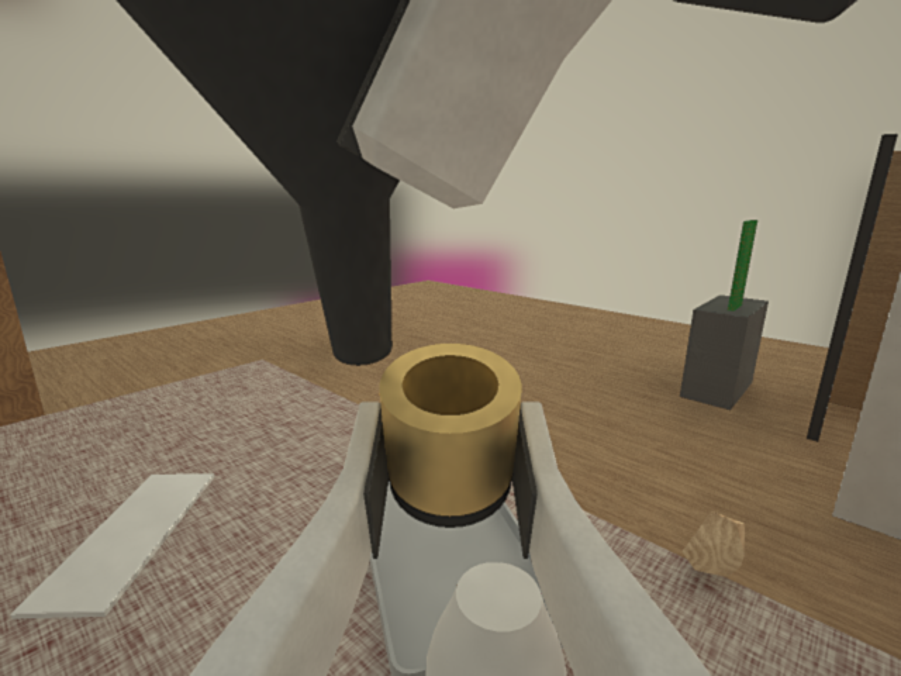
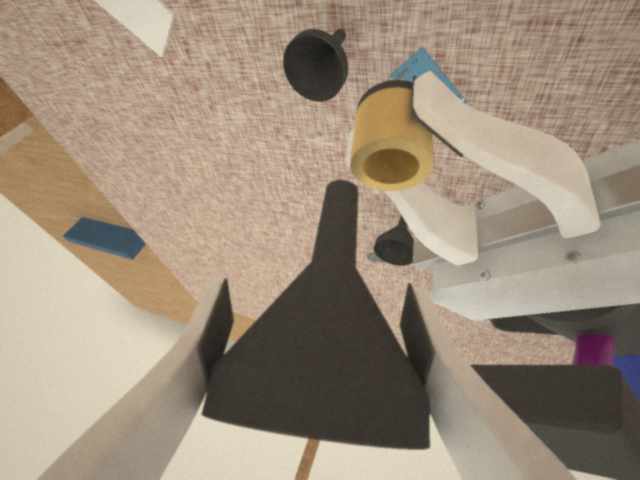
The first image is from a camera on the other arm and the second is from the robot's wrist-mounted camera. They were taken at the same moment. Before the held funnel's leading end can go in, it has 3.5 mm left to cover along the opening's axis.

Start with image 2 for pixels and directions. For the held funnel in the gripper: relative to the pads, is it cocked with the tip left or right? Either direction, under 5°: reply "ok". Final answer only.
Right
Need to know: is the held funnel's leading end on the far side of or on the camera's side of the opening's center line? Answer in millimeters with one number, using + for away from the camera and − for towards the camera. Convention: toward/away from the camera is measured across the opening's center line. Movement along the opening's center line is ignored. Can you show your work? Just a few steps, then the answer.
Image 2: tip at (342, 189), opening at (390, 167)
Image 1: tip at (362, 348), opening at (450, 382)
Let g be the gap along the axis, d the offset away from image 2's camera, and s the offset to the right in image 2
s ≈ -14.2 mm
In image 2 it looks 7.3 mm out along the axis: 0.78 g + 0.63 d + 0.05 s = 7.3
In image 1 it looks 6.2 mm out along the axis: 0.78 g - 0.4 d - 0.48 s = 6.2
Solving: g = 3.5 mm, d = 8.4 mm
=> 8.4
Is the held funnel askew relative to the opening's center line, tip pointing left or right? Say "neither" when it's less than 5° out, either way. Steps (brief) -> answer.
Tip at (342, 189)
50 mm back along its center line: (323, 349)
If it were straight, that would be at (321, 349)
The difference has a component of 2.3 px right
At about 3.86 px/mm, that's 2.3 / 3.86 = 0.6 mm
Its tail end leans asin(0.6 / 50) = 1° that way, so its tip points left
=> neither
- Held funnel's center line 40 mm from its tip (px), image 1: (332, 97)
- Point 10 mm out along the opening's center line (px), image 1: (450, 333)
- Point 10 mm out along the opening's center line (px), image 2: (389, 195)
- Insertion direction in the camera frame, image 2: [0.14, -0.89, 0.43]
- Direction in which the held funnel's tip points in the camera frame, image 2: [0.13, -0.89, 0.43]
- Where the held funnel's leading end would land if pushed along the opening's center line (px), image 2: (343, 180)
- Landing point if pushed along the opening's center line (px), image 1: (364, 363)
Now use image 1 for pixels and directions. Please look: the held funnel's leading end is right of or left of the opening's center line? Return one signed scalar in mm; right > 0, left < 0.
-14.9
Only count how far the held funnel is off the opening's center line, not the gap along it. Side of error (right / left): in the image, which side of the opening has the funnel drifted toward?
Left
